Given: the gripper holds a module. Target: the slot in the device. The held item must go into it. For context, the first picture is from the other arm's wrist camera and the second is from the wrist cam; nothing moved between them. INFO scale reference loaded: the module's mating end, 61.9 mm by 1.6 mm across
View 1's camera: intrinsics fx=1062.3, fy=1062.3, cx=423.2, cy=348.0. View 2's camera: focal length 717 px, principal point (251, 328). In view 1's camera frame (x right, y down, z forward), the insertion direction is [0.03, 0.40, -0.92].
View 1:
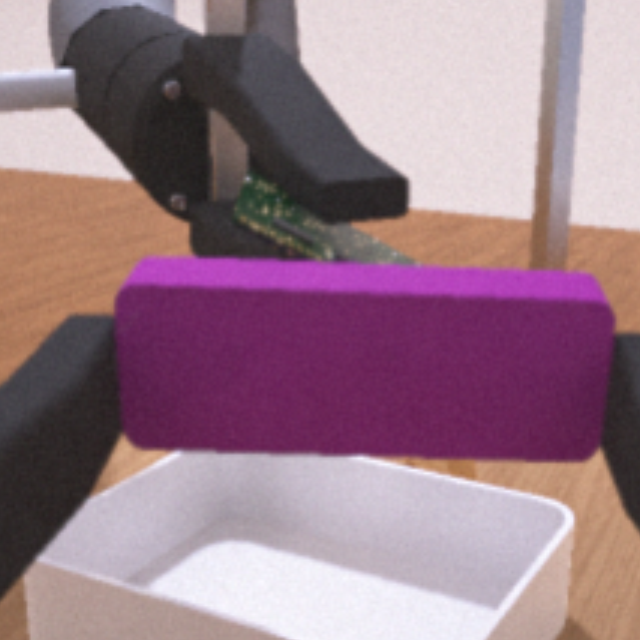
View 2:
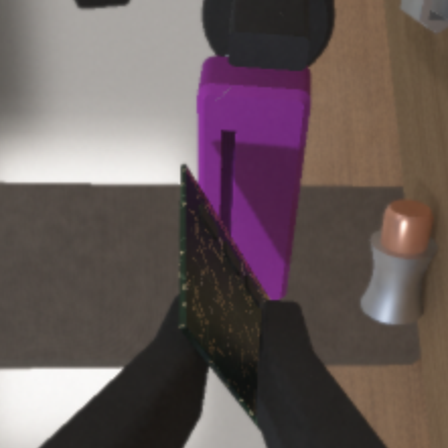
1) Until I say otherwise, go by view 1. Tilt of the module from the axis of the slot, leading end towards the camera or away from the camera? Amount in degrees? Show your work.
Leading end at (377, 296)
50 mm back along its center line: (362, 243)
If it were straight, that would be at (380, 221)
The difference has a component of 21.5 px away from the camera
At about 4.06 px/mm, that's 21.5 / 4.06 = 5.3 mm
Its rear end leans asin(5.3 / 50) = 6° that way, so its leading end points towards the camera
Answer: Towards, 6 deg
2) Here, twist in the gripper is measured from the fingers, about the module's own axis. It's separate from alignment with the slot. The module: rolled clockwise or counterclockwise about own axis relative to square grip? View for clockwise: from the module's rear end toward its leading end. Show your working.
Across its leading end, its midline runs from (237, 222) to (508, 365)
Square in the fingers, that would run from (219, 296) to (529, 297)
So it's rolled about 28° counterclockwise
Answer: Counterclockwise
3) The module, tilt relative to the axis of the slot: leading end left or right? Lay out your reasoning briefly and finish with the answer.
Leading end at (377, 296)
50 mm back along its center line: (362, 243)
If it were straight, that would be at (380, 221)
The difference has a component of 17.7 px left
At about 4.24 px/mm, that's 17.7 / 4.24 = 4.2 mm
Its rear end leans asin(4.2 / 50) = 5° that way, so its leading end points right
Answer: Right
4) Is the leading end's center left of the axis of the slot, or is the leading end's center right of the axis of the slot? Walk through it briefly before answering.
Leading end at (377, 296), slot at (390, 308)
Gap along the axis ≈ 13.4 mm
Pushed straight in, it lands at (376, 323)
Its miss has a component of 13.2 px left
Scale that way ≈ 5.55 px/mm
Offset = 13.2 / 5.55 = 2.4 mm
Answer: Left
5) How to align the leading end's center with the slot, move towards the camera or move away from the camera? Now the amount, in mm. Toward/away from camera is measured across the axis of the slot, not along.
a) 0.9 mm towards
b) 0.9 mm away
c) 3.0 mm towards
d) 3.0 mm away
c
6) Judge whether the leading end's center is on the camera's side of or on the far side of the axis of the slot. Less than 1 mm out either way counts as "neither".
Far side
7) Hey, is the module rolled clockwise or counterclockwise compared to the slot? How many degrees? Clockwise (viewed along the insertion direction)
Counterclockwise, 28 deg
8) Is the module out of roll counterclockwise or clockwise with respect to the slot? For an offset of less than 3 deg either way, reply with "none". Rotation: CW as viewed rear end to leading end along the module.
Counterclockwise
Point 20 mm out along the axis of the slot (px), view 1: (390, 271)
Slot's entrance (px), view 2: (226, 219)
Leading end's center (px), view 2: (233, 244)
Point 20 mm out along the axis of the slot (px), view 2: (221, 265)
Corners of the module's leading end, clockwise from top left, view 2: (182, 167), (187, 165), (276, 308), (271, 309)
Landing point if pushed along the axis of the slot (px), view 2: (236, 214)
